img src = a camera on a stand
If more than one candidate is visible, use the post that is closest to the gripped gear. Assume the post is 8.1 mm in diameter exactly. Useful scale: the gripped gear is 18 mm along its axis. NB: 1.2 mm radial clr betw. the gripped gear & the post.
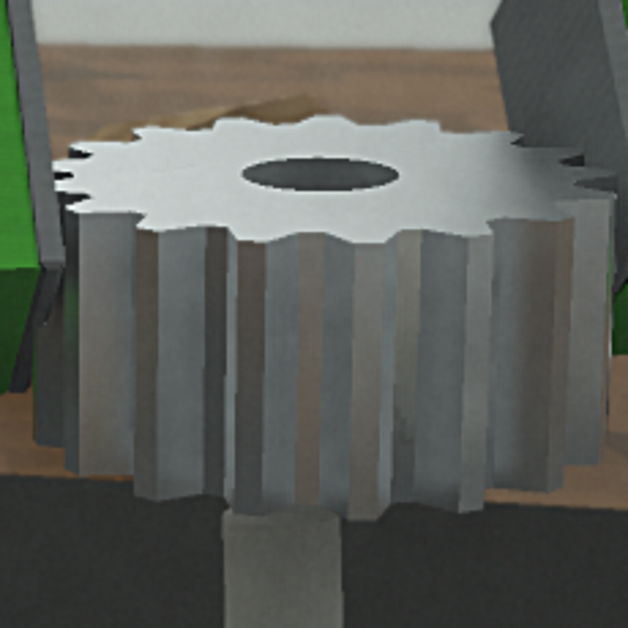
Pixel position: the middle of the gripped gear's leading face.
[314, 428]

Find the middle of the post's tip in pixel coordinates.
[280, 503]

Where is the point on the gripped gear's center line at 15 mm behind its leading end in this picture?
[318, 219]

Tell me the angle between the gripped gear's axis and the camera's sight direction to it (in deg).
73 deg

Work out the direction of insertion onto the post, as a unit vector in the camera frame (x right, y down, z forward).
[0.05, 0.99, 0.13]

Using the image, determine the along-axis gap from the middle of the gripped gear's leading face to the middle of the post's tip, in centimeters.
0.54 cm

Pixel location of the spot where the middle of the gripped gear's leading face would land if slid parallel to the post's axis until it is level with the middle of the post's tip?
[316, 504]

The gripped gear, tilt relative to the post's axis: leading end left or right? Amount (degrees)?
Left, 3 deg

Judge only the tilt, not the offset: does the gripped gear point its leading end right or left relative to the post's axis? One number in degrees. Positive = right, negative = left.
-3

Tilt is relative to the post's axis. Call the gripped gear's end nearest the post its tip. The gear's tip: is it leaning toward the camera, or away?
away

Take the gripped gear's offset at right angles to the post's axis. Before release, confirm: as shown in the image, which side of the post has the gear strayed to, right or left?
Right
